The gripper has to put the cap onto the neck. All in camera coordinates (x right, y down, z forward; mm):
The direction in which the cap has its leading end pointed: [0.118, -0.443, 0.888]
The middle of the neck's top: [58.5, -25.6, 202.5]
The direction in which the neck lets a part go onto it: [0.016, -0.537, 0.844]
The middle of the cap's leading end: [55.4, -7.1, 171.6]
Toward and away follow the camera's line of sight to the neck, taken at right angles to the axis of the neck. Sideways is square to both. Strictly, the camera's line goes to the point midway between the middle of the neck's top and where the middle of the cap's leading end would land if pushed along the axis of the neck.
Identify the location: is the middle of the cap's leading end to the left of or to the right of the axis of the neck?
Left

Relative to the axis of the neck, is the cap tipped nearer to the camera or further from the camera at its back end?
Nearer

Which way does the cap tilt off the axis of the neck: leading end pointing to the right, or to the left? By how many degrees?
Right, 1.8 degrees

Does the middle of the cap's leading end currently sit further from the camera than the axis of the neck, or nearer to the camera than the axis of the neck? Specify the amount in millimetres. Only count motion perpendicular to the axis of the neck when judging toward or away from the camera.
Nearer, 2.1 mm
